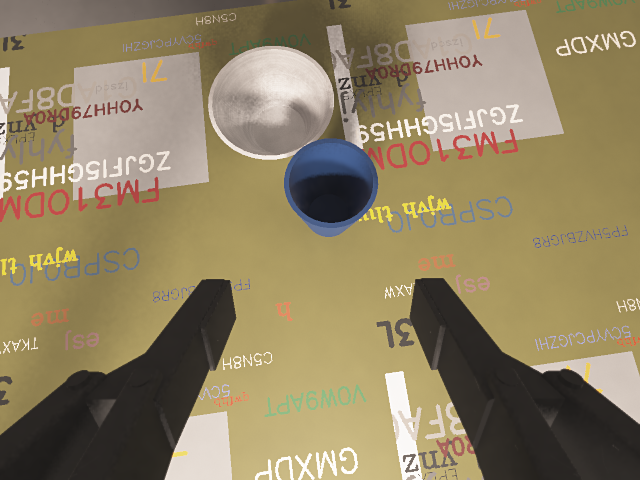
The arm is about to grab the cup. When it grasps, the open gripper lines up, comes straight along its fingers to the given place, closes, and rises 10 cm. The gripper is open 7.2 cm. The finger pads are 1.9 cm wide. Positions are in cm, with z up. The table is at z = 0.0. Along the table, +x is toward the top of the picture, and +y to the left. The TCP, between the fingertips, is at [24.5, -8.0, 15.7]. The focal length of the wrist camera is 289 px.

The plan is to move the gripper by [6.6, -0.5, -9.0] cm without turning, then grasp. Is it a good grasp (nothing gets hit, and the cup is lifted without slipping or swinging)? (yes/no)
yes

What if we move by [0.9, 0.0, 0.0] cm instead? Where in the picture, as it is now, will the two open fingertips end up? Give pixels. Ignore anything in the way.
[234, 275] and [410, 274]

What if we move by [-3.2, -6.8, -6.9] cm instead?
[373, 348] and [490, 347]

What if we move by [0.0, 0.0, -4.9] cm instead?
[259, 296] and [385, 295]

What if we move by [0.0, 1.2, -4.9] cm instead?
[239, 296] and [365, 295]

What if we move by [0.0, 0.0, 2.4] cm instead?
[211, 301] and [434, 300]

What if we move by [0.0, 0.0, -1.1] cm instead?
[241, 298] and [404, 297]

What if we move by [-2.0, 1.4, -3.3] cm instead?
[223, 338] and [365, 337]

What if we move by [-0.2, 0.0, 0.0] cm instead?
[233, 304] and [412, 304]
